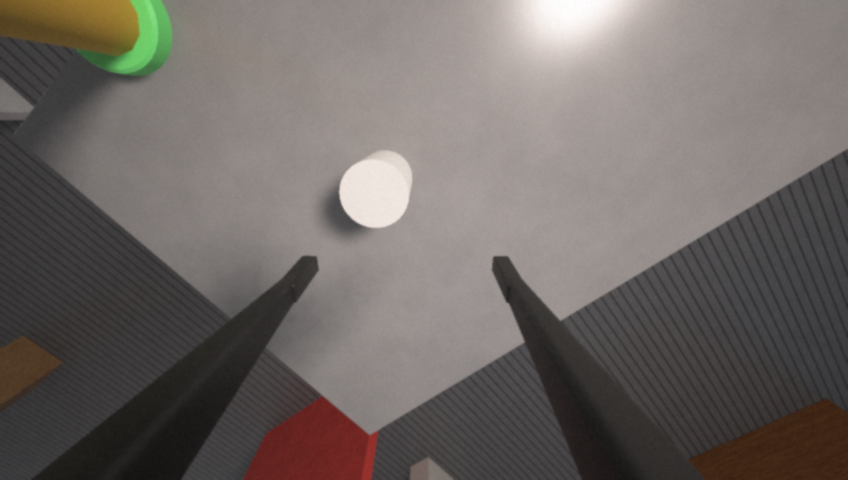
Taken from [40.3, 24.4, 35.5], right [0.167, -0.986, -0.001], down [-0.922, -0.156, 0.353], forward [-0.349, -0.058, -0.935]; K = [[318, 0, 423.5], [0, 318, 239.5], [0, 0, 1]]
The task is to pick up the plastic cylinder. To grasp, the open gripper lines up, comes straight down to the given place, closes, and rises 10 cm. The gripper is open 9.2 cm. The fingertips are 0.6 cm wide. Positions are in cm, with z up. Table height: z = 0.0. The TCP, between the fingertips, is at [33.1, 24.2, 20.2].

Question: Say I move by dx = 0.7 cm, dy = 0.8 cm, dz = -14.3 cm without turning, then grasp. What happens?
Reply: A finger hits the plastic cylinder on the way in.

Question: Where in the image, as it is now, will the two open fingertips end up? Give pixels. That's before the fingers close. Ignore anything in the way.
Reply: [357, 191] and [454, 191]

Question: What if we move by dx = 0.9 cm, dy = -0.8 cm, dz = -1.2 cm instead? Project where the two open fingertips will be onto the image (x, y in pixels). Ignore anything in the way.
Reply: [340, 242] and [505, 242]

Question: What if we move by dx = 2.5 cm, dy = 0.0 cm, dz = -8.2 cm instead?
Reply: [354, 187] and [478, 187]

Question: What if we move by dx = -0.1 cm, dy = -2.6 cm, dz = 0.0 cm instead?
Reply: [367, 272] and [539, 272]

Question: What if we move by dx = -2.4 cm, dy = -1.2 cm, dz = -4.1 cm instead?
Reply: [352, 272] and [488, 272]

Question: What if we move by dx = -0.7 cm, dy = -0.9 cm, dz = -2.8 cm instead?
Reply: [347, 256] and [495, 256]

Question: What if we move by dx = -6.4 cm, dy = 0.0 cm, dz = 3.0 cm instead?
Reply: [293, 401] and [473, 401]

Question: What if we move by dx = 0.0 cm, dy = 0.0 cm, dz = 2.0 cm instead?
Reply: [305, 281] and [500, 281]

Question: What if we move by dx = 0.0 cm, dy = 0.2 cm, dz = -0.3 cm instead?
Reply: [316, 260] and [486, 260]
